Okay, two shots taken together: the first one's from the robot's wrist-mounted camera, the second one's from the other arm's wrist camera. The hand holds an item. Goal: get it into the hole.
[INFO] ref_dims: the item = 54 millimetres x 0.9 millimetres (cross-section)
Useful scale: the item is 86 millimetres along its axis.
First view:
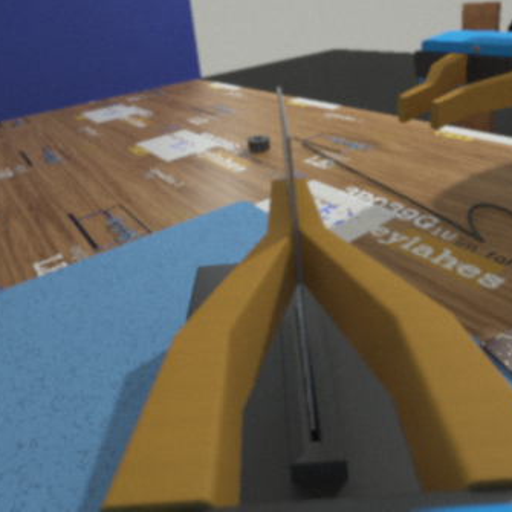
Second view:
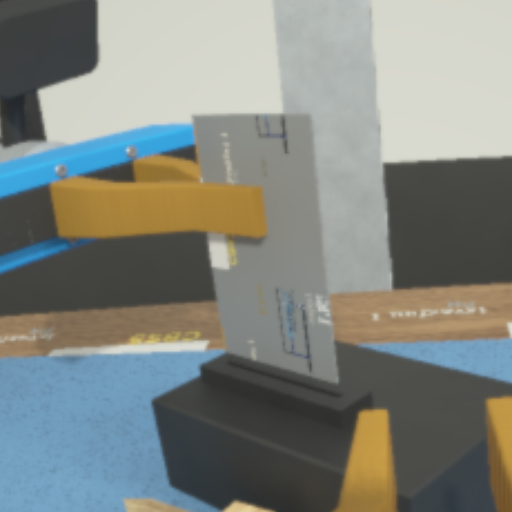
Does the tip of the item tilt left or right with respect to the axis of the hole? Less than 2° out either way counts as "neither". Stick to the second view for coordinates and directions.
neither
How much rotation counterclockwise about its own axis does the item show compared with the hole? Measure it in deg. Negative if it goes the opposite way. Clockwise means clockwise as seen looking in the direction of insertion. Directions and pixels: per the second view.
0.0
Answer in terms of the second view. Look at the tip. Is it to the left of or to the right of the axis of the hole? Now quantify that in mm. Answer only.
0.0 mm
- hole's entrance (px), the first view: [305, 362]
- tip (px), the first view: [304, 355]
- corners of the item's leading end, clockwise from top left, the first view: [296, 304], [299, 304], [314, 425], [311, 425]
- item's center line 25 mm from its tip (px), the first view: [298, 293]
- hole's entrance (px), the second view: [279, 377]
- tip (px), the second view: [278, 366]
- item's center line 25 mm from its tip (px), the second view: [268, 297]
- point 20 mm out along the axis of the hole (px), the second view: [272, 322]
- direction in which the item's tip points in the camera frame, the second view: [0.07, 0.92, 0.39]
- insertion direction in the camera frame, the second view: [0.07, 0.92, 0.38]
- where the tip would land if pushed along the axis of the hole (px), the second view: [279, 376]
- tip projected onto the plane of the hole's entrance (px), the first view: [304, 363]
